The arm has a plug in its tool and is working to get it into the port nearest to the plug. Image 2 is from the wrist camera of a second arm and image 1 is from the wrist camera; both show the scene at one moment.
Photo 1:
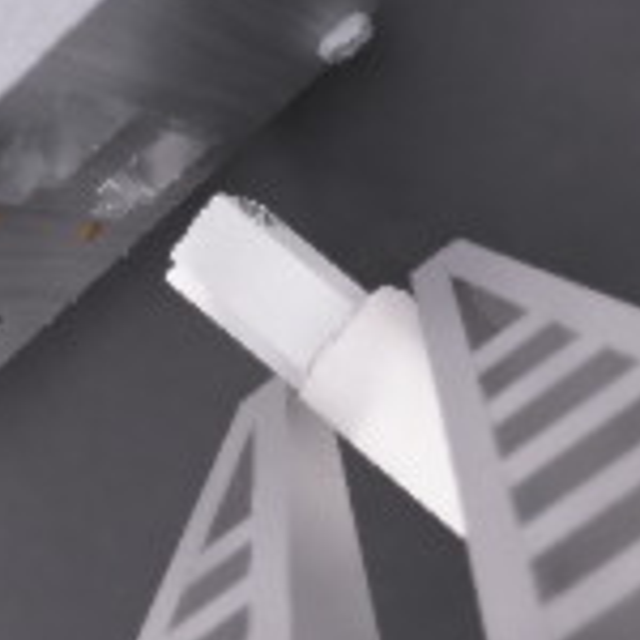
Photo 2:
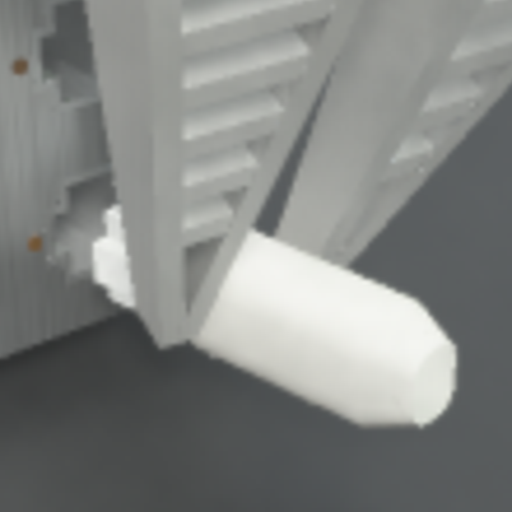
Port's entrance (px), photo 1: [161, 164]
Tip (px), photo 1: [212, 226]
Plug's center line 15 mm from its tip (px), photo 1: [347, 339]
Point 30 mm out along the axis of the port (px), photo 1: [386, 437]
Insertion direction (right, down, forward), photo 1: [-0.62, -0.76, 0.19]
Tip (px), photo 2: [125, 244]
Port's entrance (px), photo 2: [93, 222]
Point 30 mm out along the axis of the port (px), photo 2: [243, 321]
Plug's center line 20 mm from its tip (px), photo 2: [250, 301]
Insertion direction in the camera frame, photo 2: [-0.63, -0.47, 0.62]
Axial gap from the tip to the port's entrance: 7.0 mm
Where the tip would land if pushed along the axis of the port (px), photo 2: [93, 222]
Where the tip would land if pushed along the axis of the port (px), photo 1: [161, 164]
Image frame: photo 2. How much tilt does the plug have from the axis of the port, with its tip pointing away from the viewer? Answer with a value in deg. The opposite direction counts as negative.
-7.6
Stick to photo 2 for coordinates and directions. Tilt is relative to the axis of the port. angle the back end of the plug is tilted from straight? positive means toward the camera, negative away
-7.6°
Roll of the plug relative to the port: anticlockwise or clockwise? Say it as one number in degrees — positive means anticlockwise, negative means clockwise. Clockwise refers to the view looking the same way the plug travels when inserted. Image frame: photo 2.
0.0
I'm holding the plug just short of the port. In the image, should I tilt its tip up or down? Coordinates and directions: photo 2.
Up
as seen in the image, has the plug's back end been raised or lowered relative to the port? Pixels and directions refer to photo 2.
it's been raised.
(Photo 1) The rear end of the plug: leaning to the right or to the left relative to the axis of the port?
Right
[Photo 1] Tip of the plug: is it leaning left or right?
Left.
